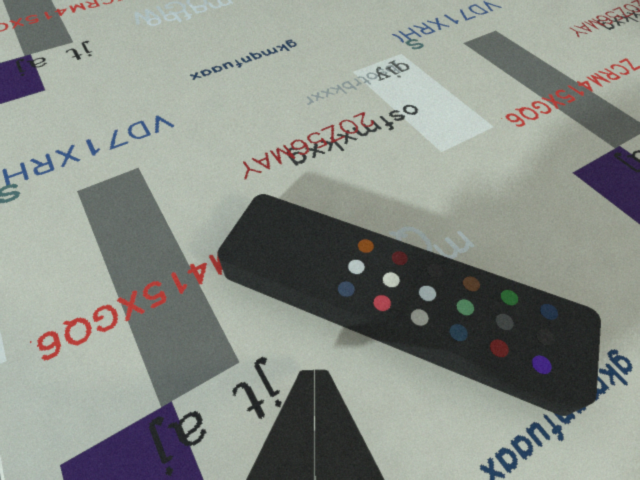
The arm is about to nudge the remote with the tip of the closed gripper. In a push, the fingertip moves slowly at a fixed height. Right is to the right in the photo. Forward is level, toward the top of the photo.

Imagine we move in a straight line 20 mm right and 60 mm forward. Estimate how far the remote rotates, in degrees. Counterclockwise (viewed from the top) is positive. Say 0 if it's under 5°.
-25

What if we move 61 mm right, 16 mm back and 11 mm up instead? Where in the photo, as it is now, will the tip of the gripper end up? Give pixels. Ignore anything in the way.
[489, 409]
